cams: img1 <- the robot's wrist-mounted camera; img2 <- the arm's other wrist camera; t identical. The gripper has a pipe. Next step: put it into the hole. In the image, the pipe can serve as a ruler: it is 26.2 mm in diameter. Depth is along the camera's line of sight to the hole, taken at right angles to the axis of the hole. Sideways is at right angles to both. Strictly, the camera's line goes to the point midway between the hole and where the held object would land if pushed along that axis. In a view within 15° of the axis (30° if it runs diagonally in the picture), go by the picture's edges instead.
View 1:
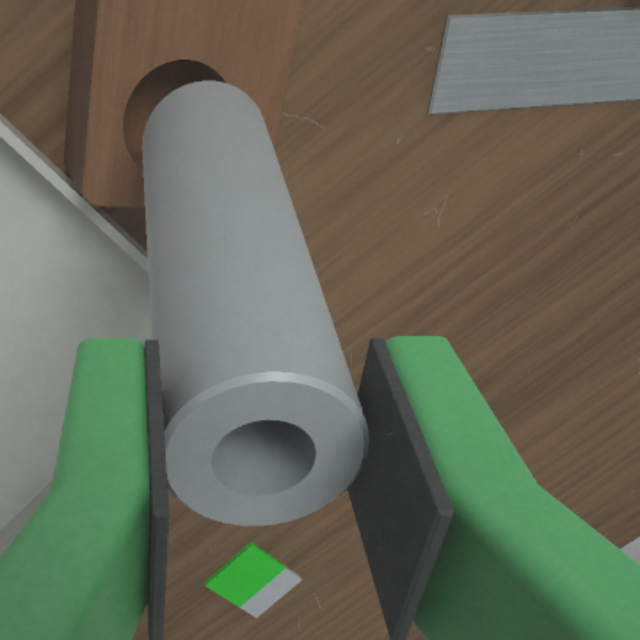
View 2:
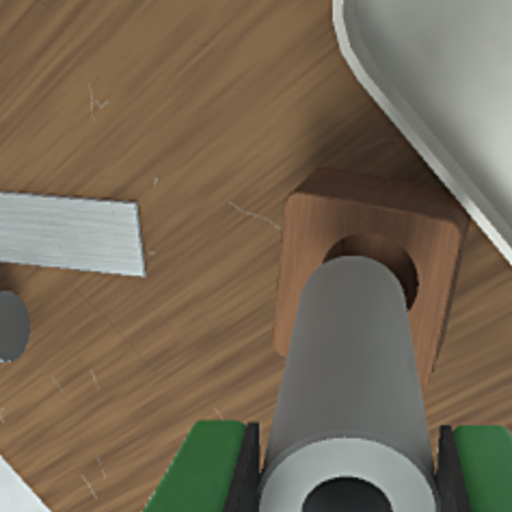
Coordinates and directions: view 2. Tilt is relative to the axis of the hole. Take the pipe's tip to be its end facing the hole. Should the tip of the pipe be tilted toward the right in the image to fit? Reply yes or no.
yes
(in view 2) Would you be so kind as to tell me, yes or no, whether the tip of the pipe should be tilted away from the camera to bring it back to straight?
No
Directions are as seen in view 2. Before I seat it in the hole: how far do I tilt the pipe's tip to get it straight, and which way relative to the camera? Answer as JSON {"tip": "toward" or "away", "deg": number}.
{"tip": "toward", "deg": 12}
